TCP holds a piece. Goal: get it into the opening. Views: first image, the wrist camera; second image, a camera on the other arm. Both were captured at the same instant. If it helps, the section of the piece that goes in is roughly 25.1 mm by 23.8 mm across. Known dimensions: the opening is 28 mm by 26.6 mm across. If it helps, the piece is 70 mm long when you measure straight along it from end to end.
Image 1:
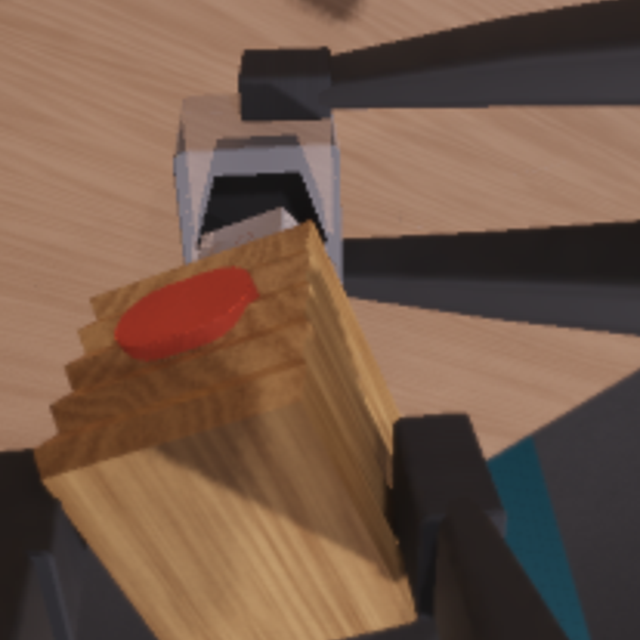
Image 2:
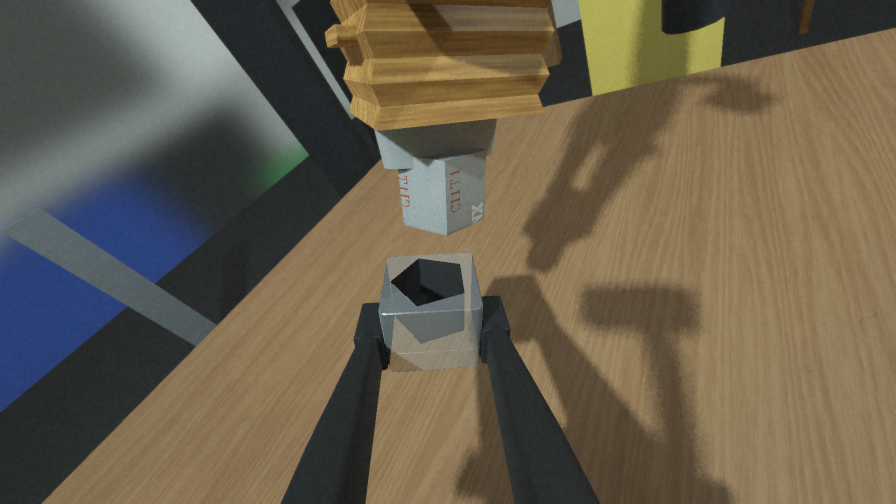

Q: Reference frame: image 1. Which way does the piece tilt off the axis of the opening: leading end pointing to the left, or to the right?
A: Right
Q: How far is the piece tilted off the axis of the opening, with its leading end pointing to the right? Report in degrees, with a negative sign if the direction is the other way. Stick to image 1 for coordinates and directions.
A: 4
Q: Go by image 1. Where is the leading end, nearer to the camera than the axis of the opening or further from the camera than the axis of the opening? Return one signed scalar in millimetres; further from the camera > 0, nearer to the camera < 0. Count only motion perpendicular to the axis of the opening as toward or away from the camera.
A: -5.6
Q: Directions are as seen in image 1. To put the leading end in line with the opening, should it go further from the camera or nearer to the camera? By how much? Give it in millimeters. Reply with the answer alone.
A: Further, 5.6 mm
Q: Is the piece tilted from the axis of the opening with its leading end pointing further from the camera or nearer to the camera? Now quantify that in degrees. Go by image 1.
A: 0°
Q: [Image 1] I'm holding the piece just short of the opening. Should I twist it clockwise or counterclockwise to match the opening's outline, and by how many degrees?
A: Clockwise, 20 degrees.
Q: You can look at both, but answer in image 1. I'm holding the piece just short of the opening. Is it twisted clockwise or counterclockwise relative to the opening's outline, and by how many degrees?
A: Counterclockwise, 20 degrees.
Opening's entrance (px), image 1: (260, 225)
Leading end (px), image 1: (266, 266)
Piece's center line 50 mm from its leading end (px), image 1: (247, 447)
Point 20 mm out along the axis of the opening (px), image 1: (261, 275)
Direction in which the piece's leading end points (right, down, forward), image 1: [0.04, -0.56, 0.83]
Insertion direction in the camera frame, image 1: [-0.02, -0.55, 0.83]
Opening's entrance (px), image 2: (430, 279)
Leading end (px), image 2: (443, 218)
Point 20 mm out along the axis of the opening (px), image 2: (427, 232)
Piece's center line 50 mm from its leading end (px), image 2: (435, 31)
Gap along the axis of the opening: 26.0 mm
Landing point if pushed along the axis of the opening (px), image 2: (445, 280)
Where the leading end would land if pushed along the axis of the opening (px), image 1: (264, 201)
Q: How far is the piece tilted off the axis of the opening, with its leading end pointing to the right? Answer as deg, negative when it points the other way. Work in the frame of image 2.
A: 0
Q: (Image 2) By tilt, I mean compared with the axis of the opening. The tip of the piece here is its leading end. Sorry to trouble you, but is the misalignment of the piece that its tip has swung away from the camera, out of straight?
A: No
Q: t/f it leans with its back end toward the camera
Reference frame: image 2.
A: false
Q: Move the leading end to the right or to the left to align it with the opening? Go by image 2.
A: Left
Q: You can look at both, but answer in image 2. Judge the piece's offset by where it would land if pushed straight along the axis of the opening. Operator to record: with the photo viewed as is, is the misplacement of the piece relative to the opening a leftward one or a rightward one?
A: Rightward
